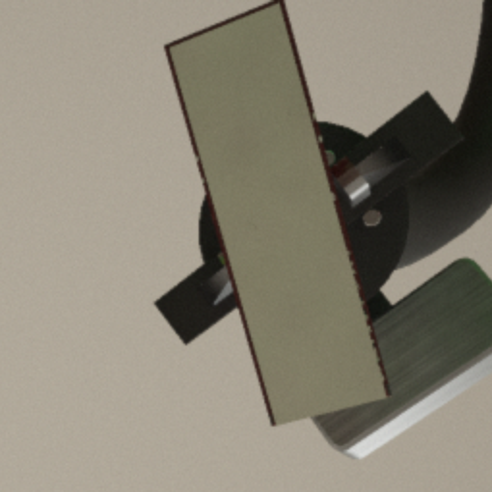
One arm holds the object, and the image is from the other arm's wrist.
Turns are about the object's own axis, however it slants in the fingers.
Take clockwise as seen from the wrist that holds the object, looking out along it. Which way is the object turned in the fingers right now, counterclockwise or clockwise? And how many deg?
Counterclockwise, 21°
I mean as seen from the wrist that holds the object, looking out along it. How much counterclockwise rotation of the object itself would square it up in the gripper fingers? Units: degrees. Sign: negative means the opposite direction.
-21
